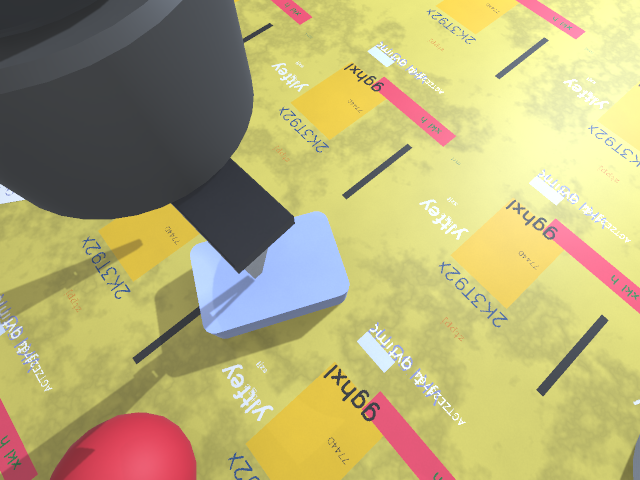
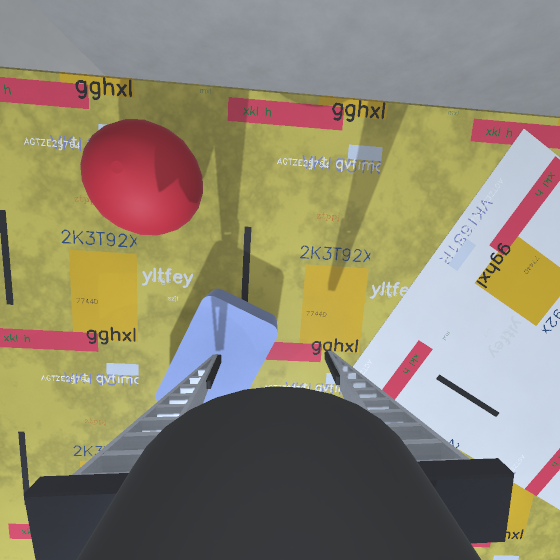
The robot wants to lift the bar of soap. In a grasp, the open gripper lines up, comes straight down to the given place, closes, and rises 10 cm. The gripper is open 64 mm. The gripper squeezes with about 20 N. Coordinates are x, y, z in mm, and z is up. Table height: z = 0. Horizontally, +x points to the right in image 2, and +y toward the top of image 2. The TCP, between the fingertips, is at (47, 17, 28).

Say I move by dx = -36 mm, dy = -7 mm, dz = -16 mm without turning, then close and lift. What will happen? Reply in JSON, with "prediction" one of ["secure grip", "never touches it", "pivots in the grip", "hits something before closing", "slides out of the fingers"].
{"prediction": "secure grip"}

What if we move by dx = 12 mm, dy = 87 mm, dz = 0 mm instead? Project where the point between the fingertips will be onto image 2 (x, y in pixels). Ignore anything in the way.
(294, 214)

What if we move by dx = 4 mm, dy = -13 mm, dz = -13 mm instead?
(279, 366)

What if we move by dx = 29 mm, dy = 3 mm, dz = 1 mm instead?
(319, 352)

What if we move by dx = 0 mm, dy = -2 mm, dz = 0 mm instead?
(273, 359)
